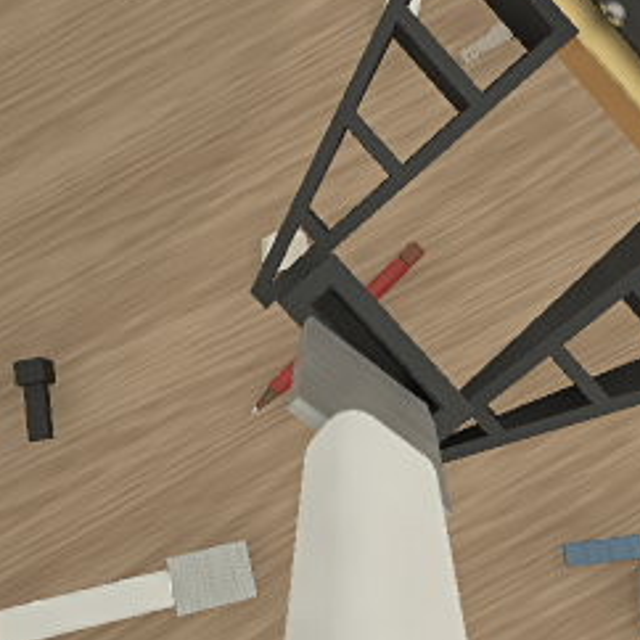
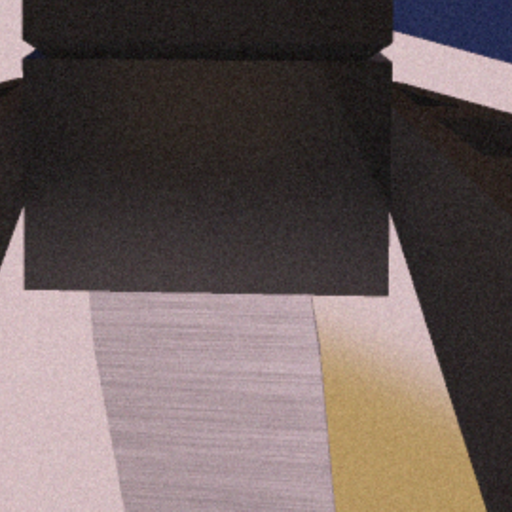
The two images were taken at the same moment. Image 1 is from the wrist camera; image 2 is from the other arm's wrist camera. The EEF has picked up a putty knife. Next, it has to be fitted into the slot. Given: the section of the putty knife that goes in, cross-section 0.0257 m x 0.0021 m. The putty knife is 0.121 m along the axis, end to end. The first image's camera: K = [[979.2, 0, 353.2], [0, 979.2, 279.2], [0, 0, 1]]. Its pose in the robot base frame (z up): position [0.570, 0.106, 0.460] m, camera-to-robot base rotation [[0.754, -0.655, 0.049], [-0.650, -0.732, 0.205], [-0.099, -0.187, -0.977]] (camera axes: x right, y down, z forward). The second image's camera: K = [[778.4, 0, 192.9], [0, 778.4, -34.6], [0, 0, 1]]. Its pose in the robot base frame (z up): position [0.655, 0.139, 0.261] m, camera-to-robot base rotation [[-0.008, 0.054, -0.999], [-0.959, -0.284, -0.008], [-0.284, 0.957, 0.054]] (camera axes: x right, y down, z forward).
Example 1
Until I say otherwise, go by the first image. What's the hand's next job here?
Swing the putty knife's back end 5° right and 14° up in the image, pivoting on its tip. Turn it 9° clockwise, as seen from its back end. Shift the putty knife 2 mm right. Then push it straight in.
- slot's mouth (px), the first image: (377, 357)
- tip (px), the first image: (367, 362)
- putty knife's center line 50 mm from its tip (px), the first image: (372, 510)
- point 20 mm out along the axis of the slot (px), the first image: (392, 371)
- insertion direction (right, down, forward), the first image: [-0.09, -0.03, 1.00]
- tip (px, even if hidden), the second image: (196, 286)
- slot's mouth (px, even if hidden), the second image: (205, 265)
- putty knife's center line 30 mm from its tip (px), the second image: (226, 496)
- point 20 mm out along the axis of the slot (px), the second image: (204, 445)
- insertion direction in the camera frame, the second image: [0.00, -1.00, -0.05]
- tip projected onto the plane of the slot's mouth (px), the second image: (196, 257)
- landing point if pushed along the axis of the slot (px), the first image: (365, 360)
